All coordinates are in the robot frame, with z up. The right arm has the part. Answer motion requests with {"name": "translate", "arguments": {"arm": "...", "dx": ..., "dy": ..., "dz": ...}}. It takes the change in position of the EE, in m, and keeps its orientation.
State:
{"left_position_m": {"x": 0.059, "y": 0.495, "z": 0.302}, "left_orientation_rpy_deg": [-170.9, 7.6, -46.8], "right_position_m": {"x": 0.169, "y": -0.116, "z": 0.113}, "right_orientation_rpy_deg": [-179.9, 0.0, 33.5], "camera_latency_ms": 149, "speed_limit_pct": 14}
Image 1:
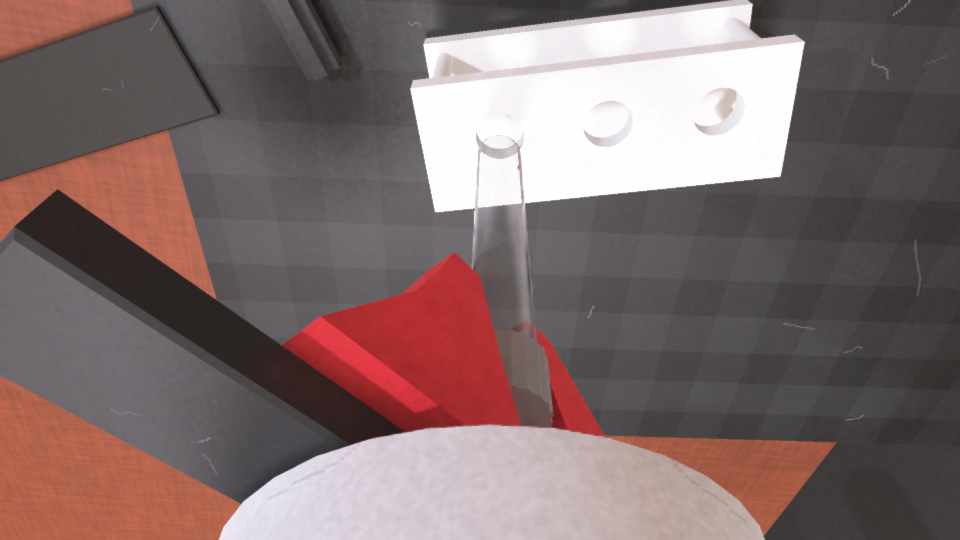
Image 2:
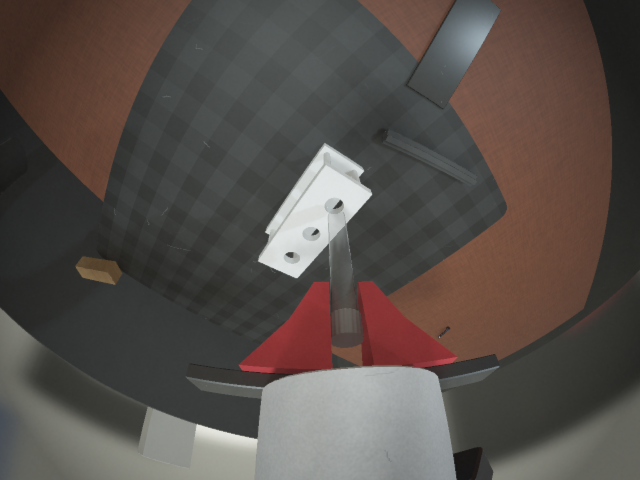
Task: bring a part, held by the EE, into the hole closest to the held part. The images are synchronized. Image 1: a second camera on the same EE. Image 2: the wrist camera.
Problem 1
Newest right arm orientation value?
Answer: [-179.9, 0.0, 33.5]
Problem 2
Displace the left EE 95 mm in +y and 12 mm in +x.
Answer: {"name": "translate", "arguments": {"arm": "left", "dx": 0.012, "dy": 0.095, "dz": 0.000}}
